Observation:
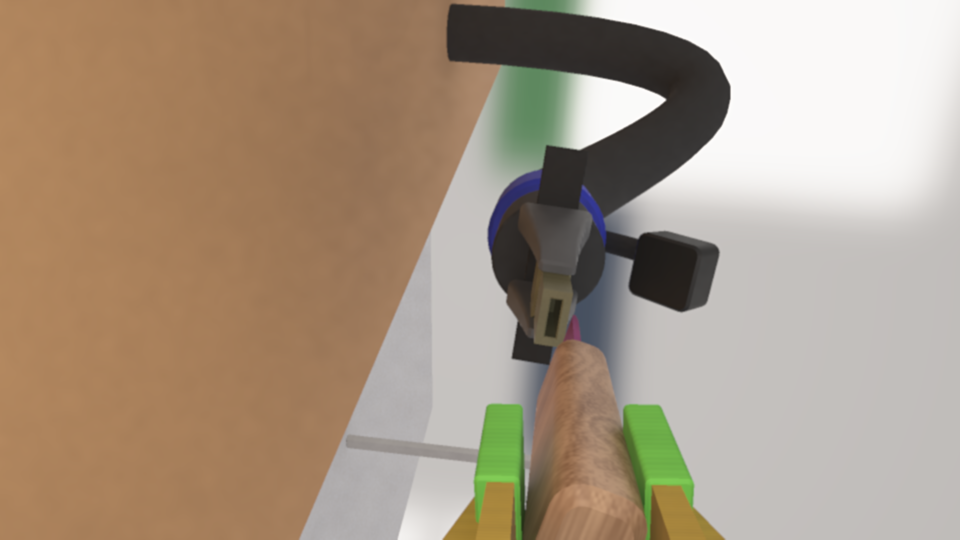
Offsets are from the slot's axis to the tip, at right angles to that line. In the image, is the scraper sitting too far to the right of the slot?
Yes

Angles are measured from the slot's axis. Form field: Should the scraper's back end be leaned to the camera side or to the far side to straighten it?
The back end should be leaned 7° to the far side.

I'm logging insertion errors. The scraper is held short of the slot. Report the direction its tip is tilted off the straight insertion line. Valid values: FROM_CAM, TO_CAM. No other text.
FROM_CAM

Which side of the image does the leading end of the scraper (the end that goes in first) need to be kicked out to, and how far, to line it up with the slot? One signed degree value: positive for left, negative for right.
2°

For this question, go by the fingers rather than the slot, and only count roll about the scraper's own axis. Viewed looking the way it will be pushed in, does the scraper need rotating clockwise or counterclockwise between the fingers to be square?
counterclockwise

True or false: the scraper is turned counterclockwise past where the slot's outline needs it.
False

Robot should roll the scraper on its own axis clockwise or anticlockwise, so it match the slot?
anticlockwise
